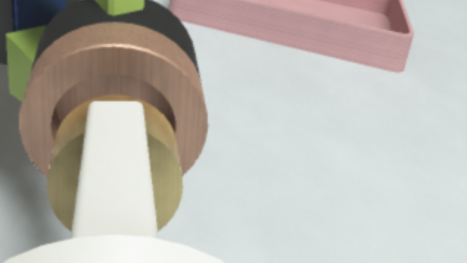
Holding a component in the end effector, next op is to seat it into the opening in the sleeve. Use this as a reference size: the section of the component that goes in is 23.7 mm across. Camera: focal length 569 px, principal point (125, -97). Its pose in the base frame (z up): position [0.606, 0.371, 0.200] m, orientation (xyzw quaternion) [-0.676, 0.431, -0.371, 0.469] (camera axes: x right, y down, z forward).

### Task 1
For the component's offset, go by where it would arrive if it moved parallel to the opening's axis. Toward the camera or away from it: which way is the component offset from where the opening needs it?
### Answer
Toward
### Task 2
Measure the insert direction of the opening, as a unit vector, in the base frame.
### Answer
[0.94, 0.35, 0.02]
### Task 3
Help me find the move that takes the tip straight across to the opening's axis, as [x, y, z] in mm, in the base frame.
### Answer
[0.0, 0.2, -5.2]
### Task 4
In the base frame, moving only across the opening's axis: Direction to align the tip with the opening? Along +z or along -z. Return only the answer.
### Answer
-z
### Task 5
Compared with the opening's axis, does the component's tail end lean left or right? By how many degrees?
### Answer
right, 1°
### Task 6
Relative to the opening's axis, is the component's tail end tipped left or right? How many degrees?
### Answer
right, 1°
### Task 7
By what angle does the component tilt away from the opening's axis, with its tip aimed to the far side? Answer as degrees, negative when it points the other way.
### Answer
6
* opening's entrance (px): (113, 127)
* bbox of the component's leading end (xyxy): [57, 95, 173, 198]
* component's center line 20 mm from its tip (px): (114, 226)
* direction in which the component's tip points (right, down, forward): [-0.01, -0.20, 0.98]
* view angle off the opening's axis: 39°
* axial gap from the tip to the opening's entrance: 12.0 mm
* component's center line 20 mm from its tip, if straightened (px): (112, 237)
